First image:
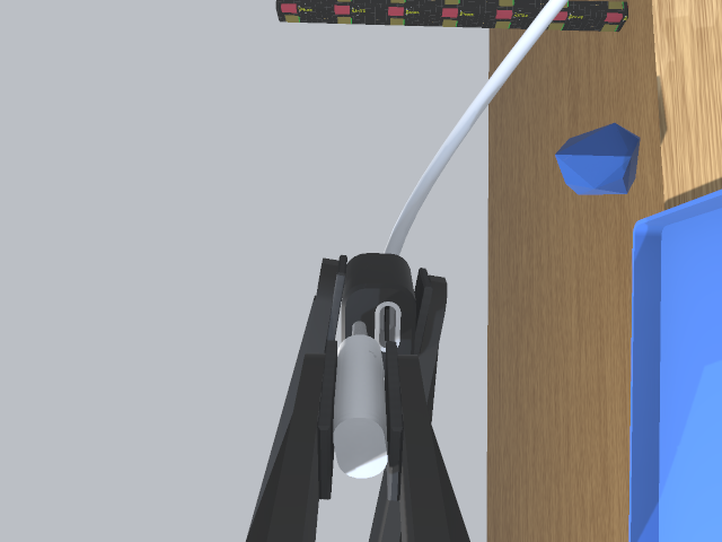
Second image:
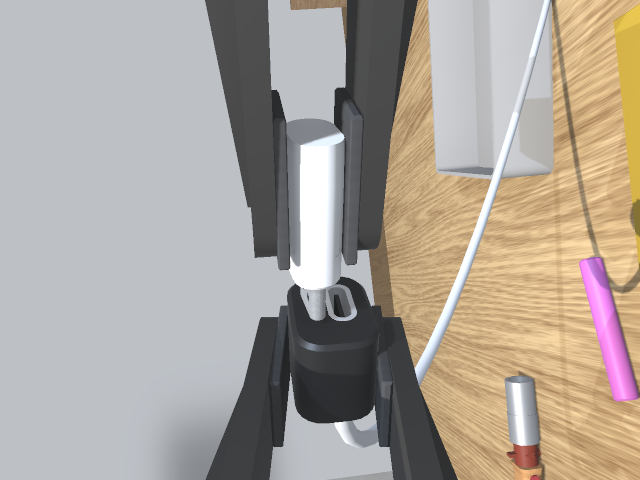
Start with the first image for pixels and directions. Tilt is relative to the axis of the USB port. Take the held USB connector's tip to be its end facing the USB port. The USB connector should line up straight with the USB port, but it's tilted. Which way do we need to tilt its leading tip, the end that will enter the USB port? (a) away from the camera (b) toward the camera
a
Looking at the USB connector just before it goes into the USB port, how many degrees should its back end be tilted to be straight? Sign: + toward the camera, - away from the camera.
+2°
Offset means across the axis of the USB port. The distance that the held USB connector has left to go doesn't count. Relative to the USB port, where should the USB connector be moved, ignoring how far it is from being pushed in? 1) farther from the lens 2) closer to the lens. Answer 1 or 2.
2
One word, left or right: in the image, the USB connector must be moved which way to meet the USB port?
right
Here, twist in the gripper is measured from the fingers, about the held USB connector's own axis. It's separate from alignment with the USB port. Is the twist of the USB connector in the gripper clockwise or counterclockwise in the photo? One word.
counterclockwise
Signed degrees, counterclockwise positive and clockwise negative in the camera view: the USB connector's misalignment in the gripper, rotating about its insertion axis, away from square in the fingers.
8°
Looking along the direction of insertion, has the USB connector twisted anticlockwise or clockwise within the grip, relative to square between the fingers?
anticlockwise
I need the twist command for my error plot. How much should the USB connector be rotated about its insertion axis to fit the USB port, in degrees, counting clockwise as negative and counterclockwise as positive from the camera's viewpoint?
-8°
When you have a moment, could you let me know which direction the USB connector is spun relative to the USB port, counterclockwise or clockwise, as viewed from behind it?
Counterclockwise
